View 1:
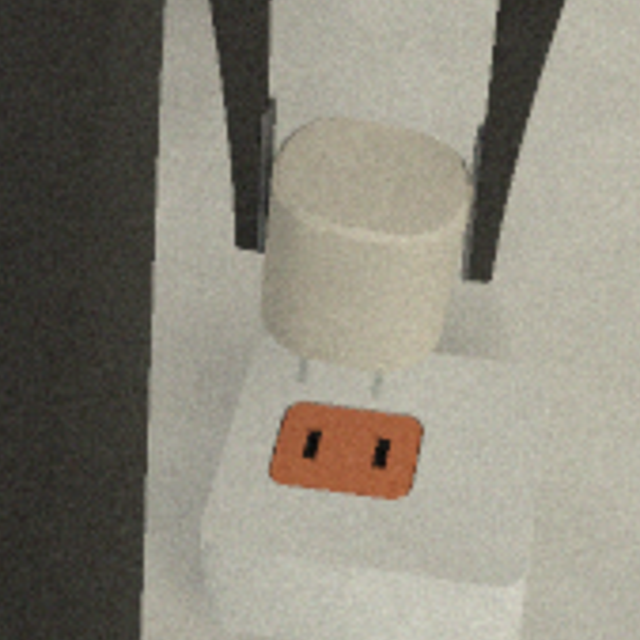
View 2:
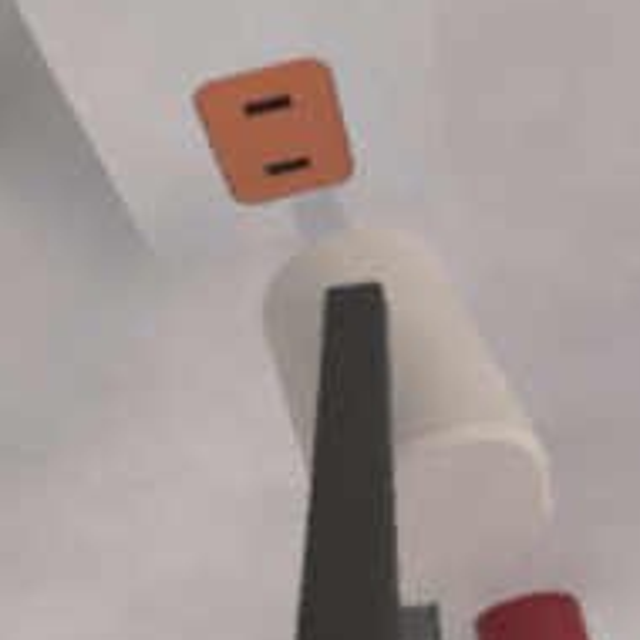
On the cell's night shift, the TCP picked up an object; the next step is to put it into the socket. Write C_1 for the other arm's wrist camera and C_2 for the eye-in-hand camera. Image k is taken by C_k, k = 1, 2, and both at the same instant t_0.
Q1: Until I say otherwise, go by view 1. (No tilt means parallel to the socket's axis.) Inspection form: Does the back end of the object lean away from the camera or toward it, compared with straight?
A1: The back end leans 10° toward the camera.

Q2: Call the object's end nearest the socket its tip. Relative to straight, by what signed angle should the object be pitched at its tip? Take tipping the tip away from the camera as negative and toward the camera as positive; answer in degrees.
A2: +10°

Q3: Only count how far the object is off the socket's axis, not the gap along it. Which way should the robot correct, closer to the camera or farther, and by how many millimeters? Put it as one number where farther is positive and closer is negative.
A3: +3.9 mm

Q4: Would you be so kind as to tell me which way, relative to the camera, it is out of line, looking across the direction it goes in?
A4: Toward the camera

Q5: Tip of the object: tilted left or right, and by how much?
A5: Left by 6°
